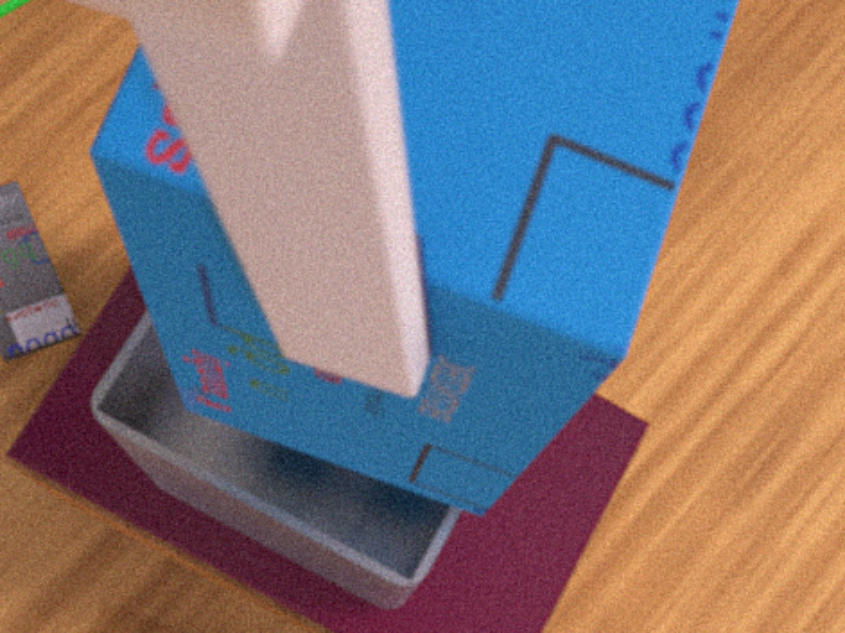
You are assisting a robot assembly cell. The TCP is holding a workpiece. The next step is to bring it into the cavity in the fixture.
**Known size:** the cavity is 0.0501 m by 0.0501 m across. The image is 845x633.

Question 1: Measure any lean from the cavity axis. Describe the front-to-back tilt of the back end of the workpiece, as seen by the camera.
Leaning away from the camera
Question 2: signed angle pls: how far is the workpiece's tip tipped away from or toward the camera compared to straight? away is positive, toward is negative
-2°
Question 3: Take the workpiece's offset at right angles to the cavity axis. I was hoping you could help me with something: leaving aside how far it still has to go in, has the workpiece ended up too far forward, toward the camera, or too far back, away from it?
back
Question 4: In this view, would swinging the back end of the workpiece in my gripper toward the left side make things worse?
No
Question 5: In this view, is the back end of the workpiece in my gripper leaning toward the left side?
No
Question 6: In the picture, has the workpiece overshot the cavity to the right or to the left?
It has overshot to the right.
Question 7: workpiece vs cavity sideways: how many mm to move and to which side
6.1 mm, left
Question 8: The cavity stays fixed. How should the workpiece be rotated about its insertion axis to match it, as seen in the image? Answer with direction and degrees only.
clockwise 10 degrees
